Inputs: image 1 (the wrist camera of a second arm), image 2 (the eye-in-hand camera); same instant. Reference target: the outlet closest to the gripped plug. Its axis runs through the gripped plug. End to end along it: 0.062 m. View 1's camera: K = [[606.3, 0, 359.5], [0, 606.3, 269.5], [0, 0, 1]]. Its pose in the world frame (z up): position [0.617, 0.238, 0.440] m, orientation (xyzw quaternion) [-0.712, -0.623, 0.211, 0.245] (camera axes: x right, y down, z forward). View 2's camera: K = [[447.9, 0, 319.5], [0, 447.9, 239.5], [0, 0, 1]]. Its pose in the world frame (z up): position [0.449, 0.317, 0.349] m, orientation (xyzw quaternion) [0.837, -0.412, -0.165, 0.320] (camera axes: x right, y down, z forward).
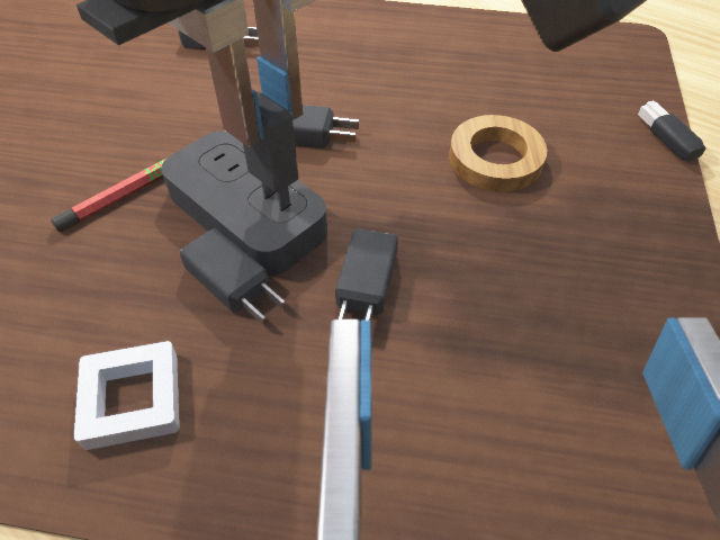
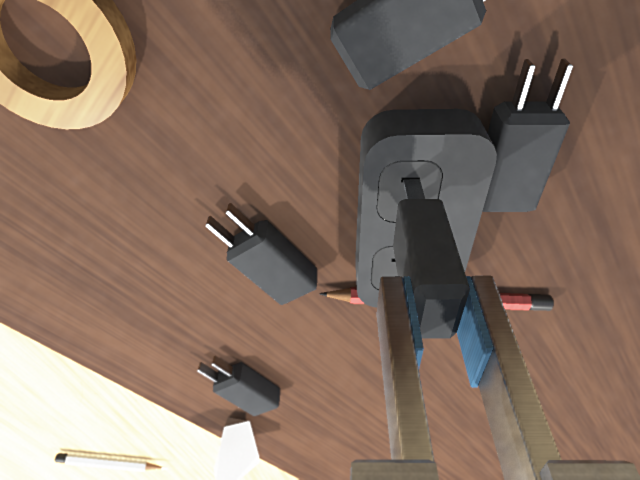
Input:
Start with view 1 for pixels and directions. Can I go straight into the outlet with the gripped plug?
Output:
Yes. It's lined up and straight, so guide it straight in.
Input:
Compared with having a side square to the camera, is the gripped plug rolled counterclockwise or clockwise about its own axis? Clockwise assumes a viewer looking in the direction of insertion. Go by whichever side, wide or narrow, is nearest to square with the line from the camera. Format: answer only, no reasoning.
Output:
Counterclockwise
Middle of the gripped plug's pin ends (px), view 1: (277, 201)
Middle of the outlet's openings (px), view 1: (277, 200)
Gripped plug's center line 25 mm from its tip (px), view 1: (271, 166)
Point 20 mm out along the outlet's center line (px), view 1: (273, 173)
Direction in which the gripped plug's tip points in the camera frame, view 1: [0.00, 0.61, 0.79]
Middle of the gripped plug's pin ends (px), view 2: (409, 193)
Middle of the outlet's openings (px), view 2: (408, 193)
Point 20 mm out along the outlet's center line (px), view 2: (416, 226)
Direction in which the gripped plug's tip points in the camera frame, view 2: [0.01, -0.67, 0.74]
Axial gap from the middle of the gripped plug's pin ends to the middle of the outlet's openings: 0.2 mm
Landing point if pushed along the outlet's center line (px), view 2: (409, 193)
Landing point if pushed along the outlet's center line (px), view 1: (277, 201)
